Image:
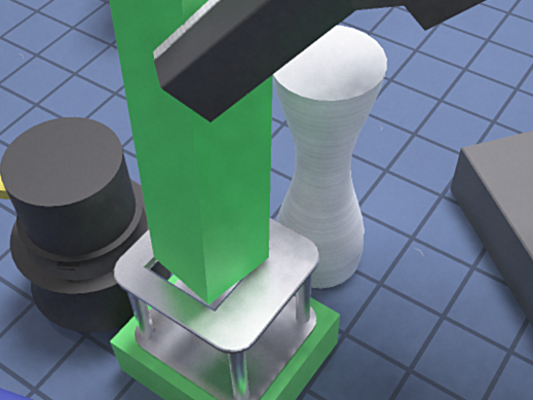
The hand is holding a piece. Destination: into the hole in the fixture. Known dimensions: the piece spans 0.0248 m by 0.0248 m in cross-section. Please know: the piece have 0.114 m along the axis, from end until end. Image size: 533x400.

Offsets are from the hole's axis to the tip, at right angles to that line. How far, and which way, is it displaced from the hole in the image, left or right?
1 mm right
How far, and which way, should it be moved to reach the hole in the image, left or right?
1 mm left
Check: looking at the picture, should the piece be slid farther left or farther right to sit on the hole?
Farther left
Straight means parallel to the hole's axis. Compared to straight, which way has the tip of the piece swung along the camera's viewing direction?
Toward the camera
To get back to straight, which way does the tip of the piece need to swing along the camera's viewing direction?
Away from the camera
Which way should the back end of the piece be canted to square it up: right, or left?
It should be canted left.
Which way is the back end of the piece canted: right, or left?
It's canted right.
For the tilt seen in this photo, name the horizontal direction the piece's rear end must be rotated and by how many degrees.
Left, 2.4°
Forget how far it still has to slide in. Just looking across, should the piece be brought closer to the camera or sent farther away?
farther away
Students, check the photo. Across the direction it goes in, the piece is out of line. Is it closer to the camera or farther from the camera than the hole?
Closer
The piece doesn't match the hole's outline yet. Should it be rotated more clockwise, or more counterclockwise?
It should be rotated more counterclockwise.
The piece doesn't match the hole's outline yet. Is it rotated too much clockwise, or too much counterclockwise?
It's rotated too much clockwise.
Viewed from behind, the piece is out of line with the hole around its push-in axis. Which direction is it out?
Clockwise
